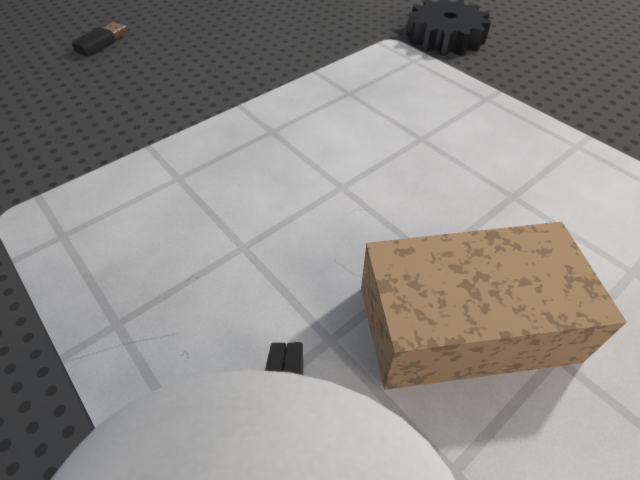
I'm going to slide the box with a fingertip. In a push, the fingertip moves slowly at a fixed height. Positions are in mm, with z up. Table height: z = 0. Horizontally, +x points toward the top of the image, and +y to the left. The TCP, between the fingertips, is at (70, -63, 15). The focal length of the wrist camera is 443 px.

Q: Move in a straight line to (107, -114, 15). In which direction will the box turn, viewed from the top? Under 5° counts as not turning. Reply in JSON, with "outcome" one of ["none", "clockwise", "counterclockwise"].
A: {"outcome": "clockwise"}
